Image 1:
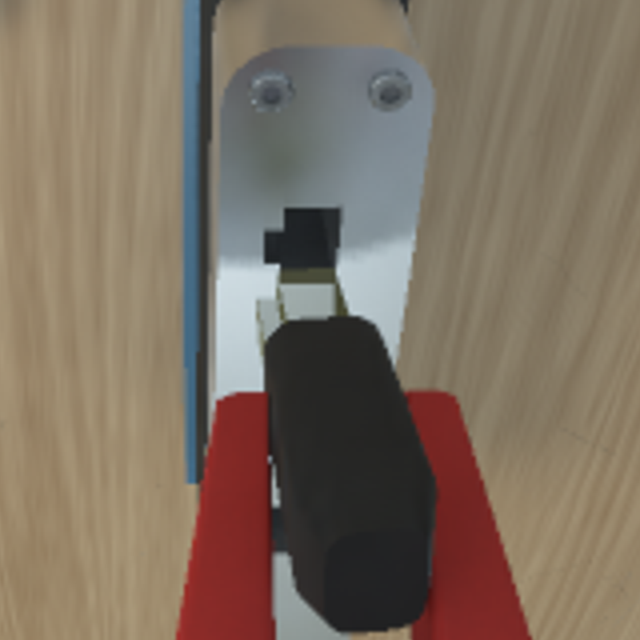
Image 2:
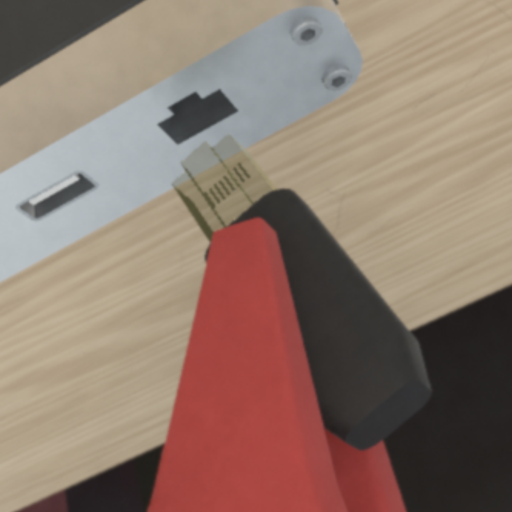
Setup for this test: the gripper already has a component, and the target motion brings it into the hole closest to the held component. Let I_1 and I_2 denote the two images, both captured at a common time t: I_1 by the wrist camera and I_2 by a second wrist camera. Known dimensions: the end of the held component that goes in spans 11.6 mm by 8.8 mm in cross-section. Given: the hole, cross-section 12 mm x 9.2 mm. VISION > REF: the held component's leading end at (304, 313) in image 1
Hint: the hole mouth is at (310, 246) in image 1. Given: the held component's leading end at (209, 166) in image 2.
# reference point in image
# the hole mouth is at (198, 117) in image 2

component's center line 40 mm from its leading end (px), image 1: (363, 532)
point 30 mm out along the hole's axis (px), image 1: (341, 429)
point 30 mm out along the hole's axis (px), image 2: (246, 268)
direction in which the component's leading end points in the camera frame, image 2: [-0.46, -0.57, 0.69]
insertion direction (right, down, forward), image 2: [-0.25, -0.70, 0.67]
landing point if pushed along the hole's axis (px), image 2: (192, 111)
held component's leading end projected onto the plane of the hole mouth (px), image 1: (294, 247)

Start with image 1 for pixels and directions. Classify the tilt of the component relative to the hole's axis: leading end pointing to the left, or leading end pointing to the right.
left

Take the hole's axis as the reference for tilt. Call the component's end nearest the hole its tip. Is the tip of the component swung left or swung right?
It's swung left.

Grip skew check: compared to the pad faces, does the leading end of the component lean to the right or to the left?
left

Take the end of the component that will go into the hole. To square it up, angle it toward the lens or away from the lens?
Toward the lens

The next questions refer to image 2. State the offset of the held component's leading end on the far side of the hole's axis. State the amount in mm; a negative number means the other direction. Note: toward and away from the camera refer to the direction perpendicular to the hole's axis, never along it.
-1.9

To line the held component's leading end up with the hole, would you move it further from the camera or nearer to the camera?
further

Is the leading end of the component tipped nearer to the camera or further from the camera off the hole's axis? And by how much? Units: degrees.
further, 4°

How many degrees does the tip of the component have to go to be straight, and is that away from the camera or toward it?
4°, toward the camera

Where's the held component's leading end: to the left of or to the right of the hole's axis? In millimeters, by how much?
left, 0.6 mm
